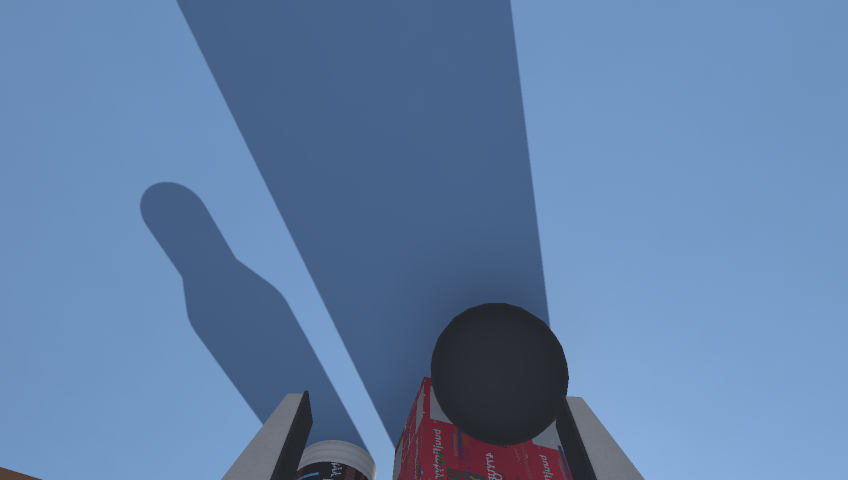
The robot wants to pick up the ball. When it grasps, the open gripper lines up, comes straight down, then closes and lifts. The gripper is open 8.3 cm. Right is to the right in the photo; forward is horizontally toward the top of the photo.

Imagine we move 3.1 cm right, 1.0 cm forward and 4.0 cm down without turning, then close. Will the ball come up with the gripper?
No

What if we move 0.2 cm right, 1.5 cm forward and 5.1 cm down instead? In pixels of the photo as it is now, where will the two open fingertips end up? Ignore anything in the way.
(343, 291) and (534, 292)

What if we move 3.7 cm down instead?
(334, 338) and (533, 340)

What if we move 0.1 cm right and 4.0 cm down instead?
(338, 334) and (534, 335)

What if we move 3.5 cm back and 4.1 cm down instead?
(343, 395) and (523, 397)

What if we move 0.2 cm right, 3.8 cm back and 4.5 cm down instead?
(349, 394) and (526, 397)

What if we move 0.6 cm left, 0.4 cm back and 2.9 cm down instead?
(316, 358) and (522, 360)
